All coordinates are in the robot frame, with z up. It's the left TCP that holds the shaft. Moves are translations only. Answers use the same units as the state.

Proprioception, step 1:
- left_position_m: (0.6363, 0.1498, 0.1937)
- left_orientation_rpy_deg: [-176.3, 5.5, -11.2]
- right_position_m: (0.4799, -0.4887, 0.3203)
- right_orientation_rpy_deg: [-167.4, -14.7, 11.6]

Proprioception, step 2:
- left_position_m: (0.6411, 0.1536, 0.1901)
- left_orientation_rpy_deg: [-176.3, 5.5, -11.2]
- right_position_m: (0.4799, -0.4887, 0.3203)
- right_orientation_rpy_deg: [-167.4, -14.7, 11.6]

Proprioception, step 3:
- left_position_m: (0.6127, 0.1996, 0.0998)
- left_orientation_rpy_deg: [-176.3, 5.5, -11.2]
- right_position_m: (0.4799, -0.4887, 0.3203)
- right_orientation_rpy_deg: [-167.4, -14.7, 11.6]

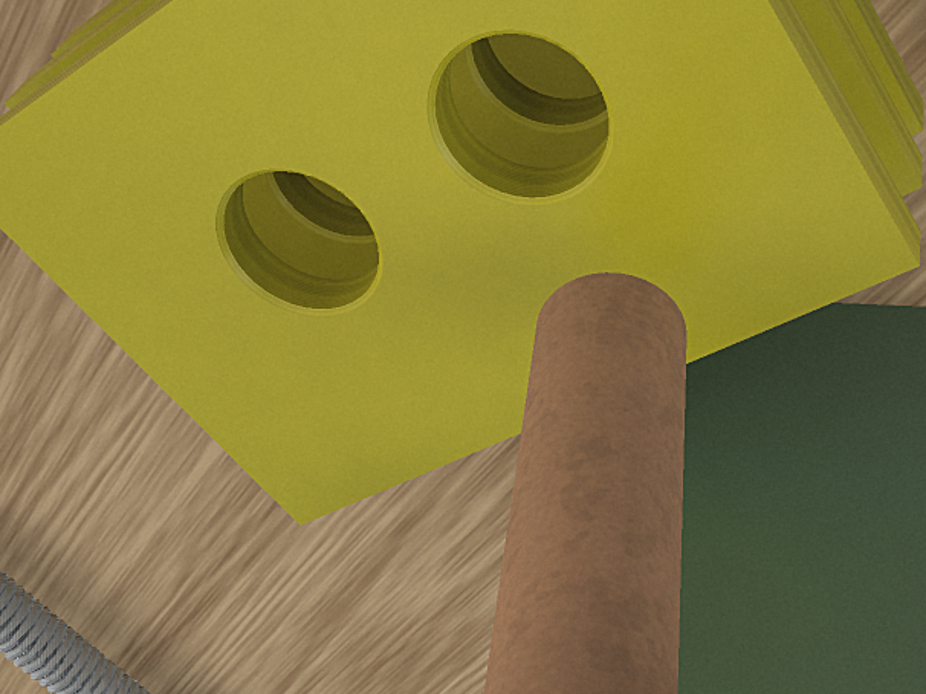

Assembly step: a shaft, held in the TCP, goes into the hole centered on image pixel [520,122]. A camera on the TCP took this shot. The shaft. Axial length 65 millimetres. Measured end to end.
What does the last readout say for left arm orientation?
[-176.3, 5.5, -11.2]

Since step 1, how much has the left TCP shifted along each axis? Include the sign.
(-0.0236, 0.0498, -0.0939)

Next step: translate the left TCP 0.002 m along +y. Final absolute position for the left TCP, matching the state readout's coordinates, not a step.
(0.6127, 0.2016, 0.0998)

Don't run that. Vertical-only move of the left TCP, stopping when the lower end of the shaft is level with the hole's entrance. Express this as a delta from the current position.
(0.0000, 0.0000, -0.0112)
